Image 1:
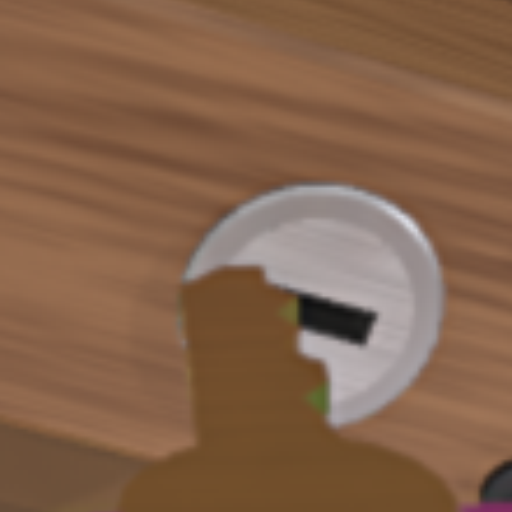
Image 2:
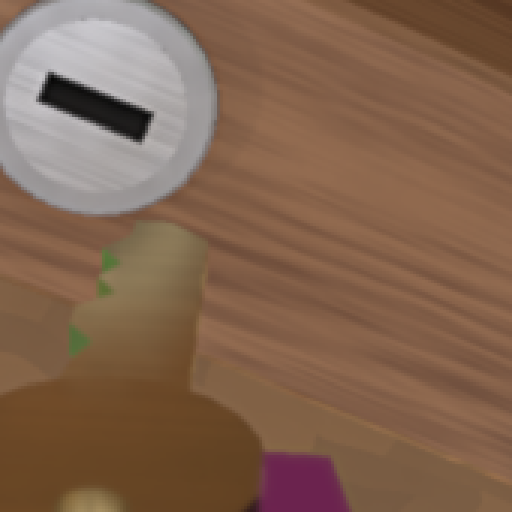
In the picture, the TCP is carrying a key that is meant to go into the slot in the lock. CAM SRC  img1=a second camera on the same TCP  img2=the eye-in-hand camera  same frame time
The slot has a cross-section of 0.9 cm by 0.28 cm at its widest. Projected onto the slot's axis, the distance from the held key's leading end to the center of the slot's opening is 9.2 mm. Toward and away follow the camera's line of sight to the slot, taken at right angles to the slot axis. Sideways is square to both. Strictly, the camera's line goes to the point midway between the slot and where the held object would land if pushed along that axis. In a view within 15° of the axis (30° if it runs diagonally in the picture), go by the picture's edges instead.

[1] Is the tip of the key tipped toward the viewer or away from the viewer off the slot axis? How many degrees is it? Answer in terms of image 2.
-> Away, 1°
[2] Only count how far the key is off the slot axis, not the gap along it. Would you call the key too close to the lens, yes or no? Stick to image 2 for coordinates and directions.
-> No
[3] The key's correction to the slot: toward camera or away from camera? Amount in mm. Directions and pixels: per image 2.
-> Toward camera, 4.6 mm.
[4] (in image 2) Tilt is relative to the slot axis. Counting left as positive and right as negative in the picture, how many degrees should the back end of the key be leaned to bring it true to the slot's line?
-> 2°
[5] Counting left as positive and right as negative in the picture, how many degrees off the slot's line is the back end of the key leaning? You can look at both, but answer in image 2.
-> -2°
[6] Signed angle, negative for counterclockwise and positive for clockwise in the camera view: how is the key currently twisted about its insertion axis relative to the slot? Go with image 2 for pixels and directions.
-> -19°
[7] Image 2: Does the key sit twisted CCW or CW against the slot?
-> It sits twisted 19° CCW.
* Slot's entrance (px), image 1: (312, 313)
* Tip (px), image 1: (242, 280)
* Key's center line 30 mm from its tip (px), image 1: (280, 497)
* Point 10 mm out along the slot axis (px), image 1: (332, 373)
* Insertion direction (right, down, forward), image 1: [-0.05, -0.34, 0.94]
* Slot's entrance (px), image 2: (95, 107)
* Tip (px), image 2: (153, 235)
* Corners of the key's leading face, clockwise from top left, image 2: (136, 220), (170, 222), (169, 250), (135, 248)
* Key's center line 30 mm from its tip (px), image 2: (111, 438)
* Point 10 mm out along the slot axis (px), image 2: (74, 150)
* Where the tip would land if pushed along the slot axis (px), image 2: (166, 190)
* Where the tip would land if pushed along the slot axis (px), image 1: (228, 229)
